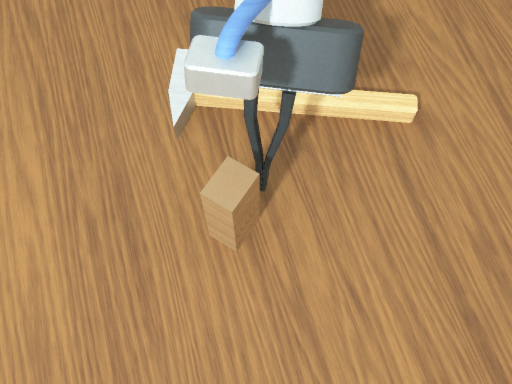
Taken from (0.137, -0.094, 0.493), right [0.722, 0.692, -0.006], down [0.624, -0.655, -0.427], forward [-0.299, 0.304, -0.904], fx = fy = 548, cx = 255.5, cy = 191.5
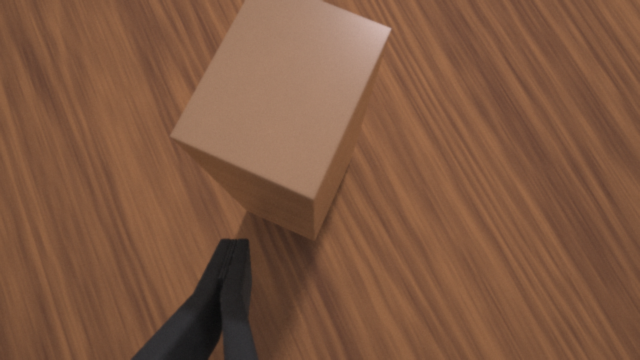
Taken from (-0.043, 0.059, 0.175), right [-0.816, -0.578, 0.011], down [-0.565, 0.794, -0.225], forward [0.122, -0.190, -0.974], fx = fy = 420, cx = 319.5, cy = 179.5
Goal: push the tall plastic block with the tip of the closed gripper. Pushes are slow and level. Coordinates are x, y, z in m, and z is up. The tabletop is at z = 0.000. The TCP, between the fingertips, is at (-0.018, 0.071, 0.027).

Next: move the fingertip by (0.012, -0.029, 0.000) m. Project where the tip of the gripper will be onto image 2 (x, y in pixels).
(258, 175)

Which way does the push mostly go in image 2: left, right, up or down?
up

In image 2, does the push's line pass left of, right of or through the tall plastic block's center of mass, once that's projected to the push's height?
Left of it

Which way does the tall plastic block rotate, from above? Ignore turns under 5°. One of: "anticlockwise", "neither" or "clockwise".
clockwise
